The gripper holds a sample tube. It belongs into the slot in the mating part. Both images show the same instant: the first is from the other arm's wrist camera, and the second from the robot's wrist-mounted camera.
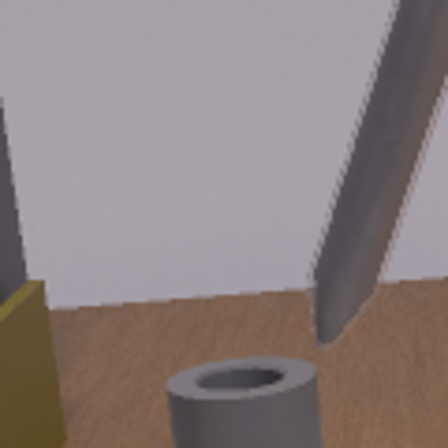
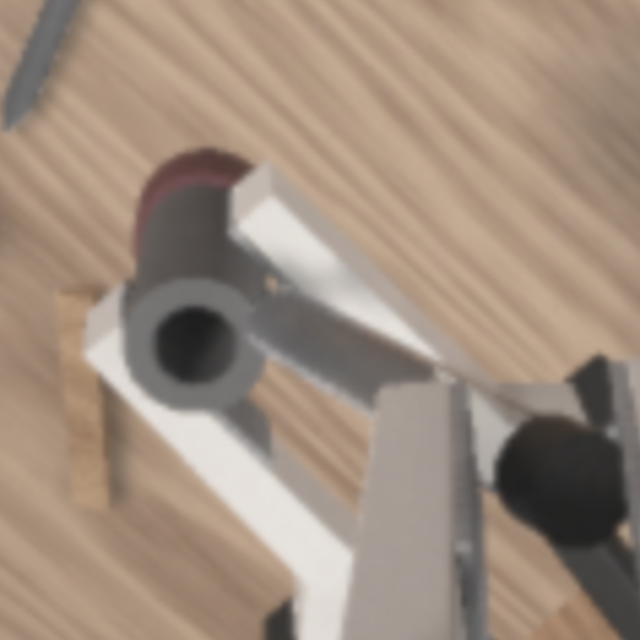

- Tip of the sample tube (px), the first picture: (322, 346)
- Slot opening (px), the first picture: (240, 377)
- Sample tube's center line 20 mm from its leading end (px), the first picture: (372, 194)
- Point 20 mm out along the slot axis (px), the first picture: (225, 220)
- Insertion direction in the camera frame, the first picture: [0.11, 0.94, 0.31]
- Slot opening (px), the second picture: (195, 347)
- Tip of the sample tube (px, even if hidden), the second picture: (258, 309)
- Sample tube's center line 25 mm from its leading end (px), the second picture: (327, 347)
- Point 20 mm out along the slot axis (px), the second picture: (189, 409)
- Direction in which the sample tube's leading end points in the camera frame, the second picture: [-0.39, -0.17, 0.90]
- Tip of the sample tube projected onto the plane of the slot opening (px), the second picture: (258, 300)
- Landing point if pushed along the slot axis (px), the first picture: (324, 370)

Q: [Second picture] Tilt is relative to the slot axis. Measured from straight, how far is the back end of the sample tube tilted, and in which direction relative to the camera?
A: 11°, toward the camera

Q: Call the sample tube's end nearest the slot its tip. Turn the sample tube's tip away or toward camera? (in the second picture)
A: toward

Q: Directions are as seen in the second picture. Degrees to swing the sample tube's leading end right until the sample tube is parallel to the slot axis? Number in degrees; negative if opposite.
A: 19

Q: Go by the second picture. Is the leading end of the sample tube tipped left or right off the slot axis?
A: Left

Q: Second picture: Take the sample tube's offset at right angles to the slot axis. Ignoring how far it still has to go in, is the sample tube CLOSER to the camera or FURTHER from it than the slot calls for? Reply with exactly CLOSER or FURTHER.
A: CLOSER

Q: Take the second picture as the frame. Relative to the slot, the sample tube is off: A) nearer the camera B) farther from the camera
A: A
